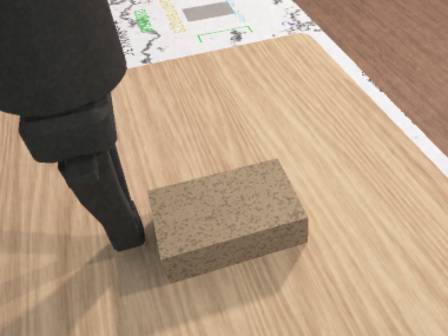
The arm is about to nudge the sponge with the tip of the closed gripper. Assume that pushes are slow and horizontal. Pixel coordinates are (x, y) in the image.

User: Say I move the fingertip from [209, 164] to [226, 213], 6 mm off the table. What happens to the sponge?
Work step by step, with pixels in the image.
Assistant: In the image, it goes mostly down.
The center of mass is at [227, 216]. Projected to the push's height, it's at [228, 223].
The push's line passes through the center of mass.
Pushing down, through the center of mass, slides it with almost no turn.
Answer: It slides along with almost no turn.
